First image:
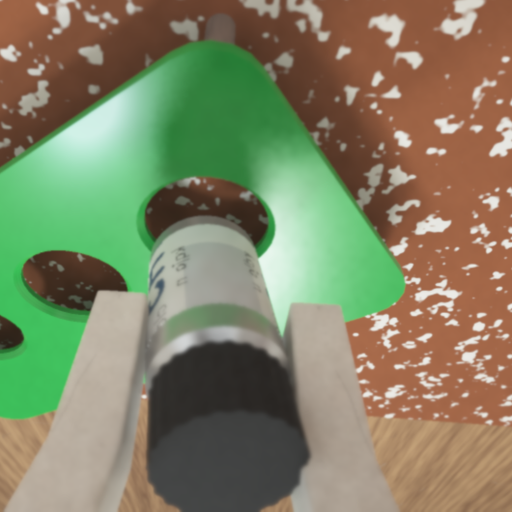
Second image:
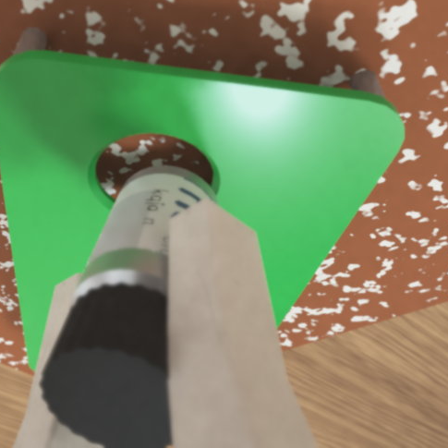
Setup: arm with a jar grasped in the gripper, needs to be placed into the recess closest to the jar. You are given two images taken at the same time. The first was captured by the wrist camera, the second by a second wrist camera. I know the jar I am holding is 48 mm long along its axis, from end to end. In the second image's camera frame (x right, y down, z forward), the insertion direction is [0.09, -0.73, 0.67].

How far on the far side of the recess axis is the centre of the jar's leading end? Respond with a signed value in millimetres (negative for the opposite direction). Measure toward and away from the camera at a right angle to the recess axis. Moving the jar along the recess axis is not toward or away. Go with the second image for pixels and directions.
3.8
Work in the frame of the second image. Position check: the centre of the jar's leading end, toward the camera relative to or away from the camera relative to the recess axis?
away
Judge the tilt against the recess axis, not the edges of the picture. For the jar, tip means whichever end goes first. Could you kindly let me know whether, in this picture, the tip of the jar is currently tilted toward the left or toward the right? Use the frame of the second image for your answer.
The tip is tilted toward the right.
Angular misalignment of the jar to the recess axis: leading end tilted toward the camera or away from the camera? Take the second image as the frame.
away
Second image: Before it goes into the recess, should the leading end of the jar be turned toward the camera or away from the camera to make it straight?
toward
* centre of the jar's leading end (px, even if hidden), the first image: (202, 257)
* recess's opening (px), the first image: (205, 229)
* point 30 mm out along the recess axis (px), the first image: (194, 364)
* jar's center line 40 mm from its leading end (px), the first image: (222, 414)
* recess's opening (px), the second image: (153, 182)
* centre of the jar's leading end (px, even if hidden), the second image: (169, 206)
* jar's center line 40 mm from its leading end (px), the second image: (127, 353)
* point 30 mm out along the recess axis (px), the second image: (143, 312)
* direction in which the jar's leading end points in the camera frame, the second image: [0.22, -0.49, 0.84]
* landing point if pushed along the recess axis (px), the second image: (169, 195)
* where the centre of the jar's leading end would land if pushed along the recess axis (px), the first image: (203, 246)
